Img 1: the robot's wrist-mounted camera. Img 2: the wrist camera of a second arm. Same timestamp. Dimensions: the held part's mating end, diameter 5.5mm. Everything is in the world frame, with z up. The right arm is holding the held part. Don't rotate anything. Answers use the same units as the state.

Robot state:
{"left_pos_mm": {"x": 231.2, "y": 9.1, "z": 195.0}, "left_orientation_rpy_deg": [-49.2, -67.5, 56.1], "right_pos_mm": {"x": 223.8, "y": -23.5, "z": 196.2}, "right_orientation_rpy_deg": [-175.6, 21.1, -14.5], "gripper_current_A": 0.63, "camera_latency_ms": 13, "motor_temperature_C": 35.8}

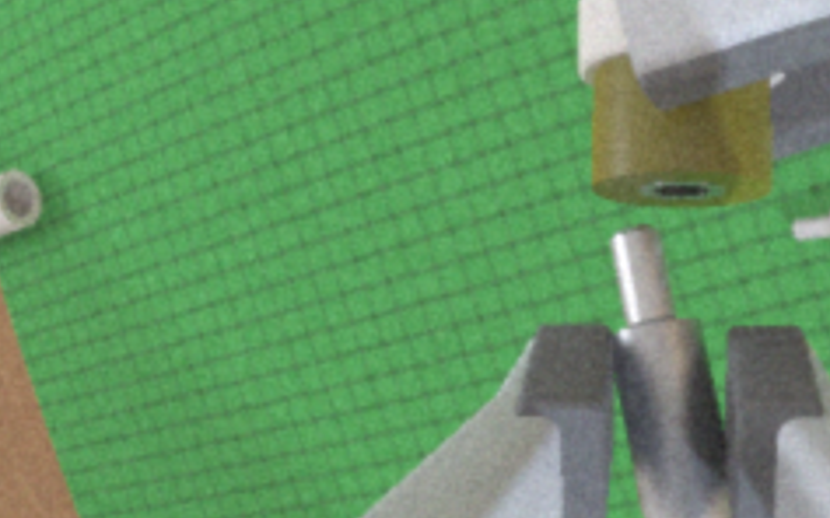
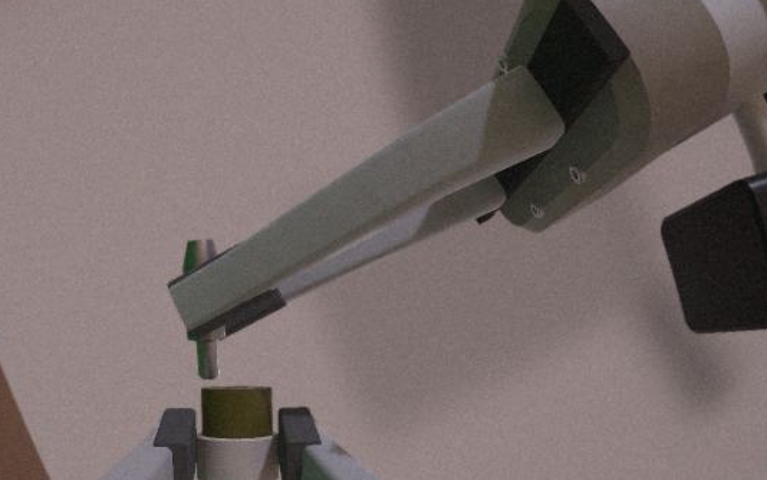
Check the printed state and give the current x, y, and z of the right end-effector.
{"x": 223.8, "y": -23.5, "z": 196.2}
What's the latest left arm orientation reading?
[-49.2, -67.5, 56.1]
